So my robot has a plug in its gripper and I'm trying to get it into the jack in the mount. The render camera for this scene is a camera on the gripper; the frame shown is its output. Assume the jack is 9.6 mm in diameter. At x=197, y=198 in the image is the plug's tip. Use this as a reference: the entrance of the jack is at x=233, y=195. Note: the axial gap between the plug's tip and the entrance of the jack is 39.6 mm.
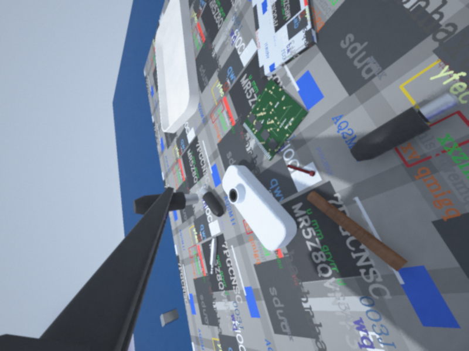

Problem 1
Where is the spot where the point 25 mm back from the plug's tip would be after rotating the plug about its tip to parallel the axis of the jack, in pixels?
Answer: x=169, y=200

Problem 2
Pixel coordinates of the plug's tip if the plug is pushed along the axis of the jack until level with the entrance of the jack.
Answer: x=233, y=195

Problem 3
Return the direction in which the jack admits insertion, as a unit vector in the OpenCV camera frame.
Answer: [0.78, 0.00, 0.63]

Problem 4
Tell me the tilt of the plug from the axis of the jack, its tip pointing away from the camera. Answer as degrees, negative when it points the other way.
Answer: -3

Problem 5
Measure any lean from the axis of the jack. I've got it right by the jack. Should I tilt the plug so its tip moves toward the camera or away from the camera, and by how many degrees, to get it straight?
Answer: Tip away from the camera, 3°

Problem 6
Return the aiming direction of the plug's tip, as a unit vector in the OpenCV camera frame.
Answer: [0.80, -0.06, 0.59]
